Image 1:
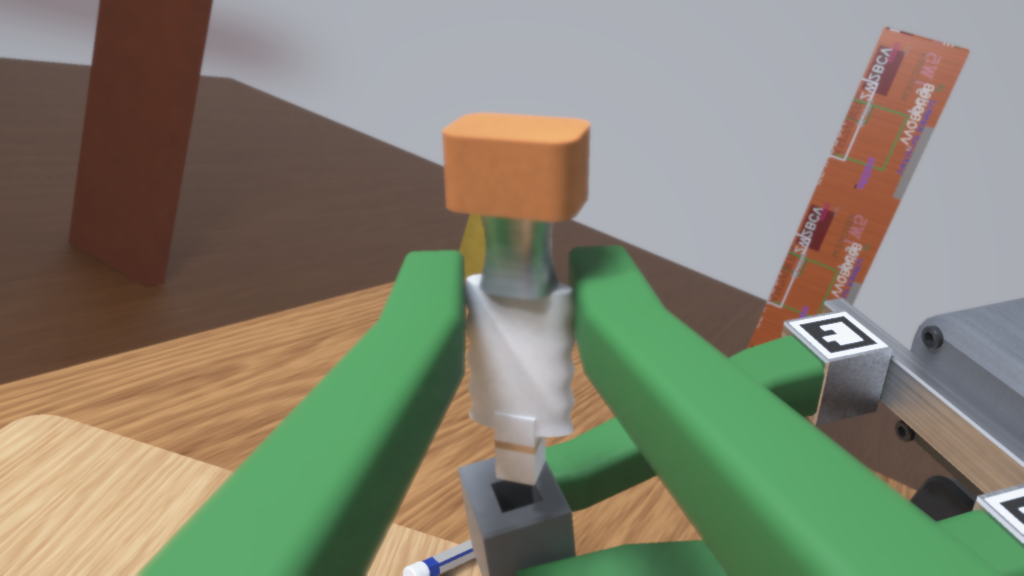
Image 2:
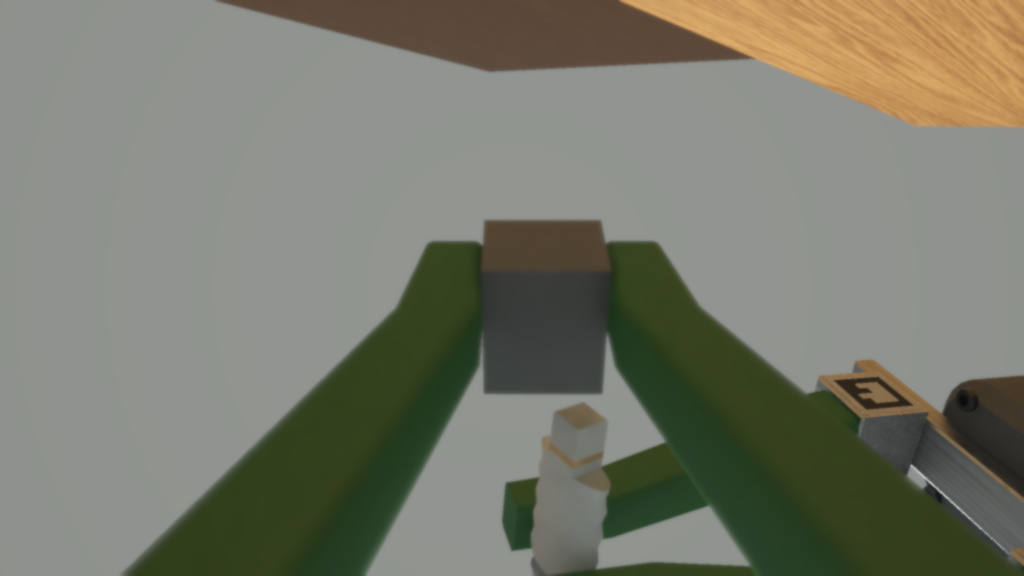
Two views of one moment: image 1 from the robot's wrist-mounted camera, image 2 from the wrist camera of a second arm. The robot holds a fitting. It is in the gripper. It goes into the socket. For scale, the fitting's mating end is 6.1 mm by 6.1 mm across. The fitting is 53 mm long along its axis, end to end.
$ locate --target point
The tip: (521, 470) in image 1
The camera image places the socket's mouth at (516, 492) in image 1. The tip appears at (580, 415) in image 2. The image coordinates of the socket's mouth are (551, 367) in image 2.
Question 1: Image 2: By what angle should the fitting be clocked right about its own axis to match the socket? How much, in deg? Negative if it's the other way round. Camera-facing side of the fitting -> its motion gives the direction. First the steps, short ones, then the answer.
Across its tip, its midline runs from (565, 420) to (595, 410)
Matched to the socket, that would run from (561, 414) to (600, 416)
So it's rolled about 34° right
Final answer: -34

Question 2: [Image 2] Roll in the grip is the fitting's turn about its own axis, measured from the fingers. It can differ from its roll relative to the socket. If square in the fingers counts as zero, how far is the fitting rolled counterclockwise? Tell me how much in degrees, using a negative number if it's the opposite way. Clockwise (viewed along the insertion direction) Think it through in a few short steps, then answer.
Across its tip, its midline runs from (565, 420) to (595, 410)
Square in the fingers, that would run from (562, 417) to (599, 414)
So it's rolled about 20° clockwise
Final answer: -20

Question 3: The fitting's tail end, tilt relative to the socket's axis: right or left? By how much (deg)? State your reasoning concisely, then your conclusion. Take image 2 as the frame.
Tip at (580, 415)
30 mm back along its center line: (561, 562)
If it were straight, that would be at (573, 548)
The difference has a component of 11.7 px left
At about 5.79 px/mm, that's 11.7 / 5.79 = 2.0 mm
Its tail end leans asin(2.0 / 30) = 4° that way, so its tip points right
Final answer: left, 4°

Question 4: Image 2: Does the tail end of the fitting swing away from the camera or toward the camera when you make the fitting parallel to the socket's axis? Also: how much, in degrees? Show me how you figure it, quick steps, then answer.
Tip at (580, 415)
30 mm back along its center line: (561, 562)
If it were straight, that would be at (573, 548)
The difference has a component of 16.5 px toward the camera
At about 4.6 px/mm, that's 16.5 / 4.6 = 3.6 mm
Its tail end leans asin(3.6 / 30) = 7° that way, so its tip points away from the camera
Final answer: away, 7°
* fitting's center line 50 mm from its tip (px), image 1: (517, 153)
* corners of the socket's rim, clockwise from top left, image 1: (490, 483), (529, 472), (543, 500), (502, 513)
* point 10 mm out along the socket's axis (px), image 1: (510, 446)
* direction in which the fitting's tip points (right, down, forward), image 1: [0.01, 0.90, 0.43]
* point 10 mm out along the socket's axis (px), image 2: (549, 418)
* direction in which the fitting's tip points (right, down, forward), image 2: [0.08, -0.90, -0.42]
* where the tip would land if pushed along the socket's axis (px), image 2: (583, 367)
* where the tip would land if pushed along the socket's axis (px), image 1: (526, 512)
